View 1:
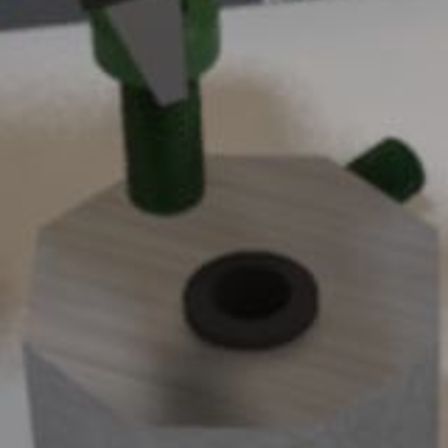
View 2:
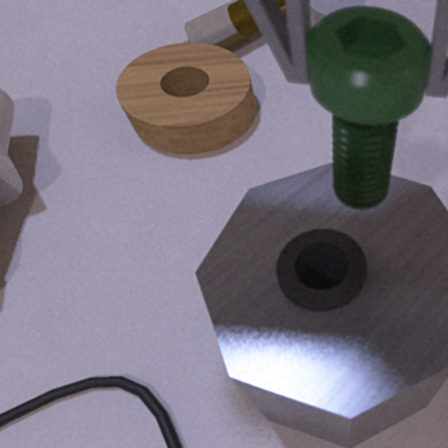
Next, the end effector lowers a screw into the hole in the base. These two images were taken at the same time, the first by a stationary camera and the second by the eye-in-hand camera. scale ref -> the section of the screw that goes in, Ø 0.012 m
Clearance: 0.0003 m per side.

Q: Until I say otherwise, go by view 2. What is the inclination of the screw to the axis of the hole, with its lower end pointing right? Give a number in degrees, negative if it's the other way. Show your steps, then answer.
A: Lower end at x=360, y=188
30 mm back along its center line: x=369, y=67
If it were straight, that would be at x=365, y=67
The difference has a component of 3.5 px right
At about 6.43 px/mm, that's 3.5 / 6.43 = 0.5 mm
Its top leans asin(0.5 / 30) = 1° that way, so its lower end points left
Answer: -1
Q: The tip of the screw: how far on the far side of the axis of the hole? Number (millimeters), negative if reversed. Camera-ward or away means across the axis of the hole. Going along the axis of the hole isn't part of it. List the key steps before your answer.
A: View 2: lower end at x=360, y=188, hole at x=322, y=265
View 1: lower end at x=166, y=193, hole at x=250, y=293
Let g be the gap along the axis, d the offset away from view 2's camera, and s the offset to the right in view 2
s ≈ 9.0 mm
In view 2 it looks 15.3 mm out along the axis: 0.48 g + 0.87 d - 0.08 s = 15.3
In view 1 it looks 15.5 mm out along the axis: 0.74 g - 0.21 d + 0.64 s = 15.5
Solving: g = 15.9 mm, d = 9.6 mm
Answer: 9.6
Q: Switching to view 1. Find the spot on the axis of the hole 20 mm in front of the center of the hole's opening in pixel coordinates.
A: x=246, y=192
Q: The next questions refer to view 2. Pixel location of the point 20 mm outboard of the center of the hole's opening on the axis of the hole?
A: x=316, y=214
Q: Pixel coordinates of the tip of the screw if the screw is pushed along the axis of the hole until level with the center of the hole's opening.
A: x=359, y=229
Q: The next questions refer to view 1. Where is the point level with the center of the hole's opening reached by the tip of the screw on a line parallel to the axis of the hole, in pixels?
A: x=171, y=272
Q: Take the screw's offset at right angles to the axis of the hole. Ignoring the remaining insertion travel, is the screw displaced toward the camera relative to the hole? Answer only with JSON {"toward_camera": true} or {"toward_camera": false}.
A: {"toward_camera": false}
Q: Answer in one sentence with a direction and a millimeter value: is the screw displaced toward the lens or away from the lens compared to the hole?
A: It is displaced 5.7 mm away from the lens.
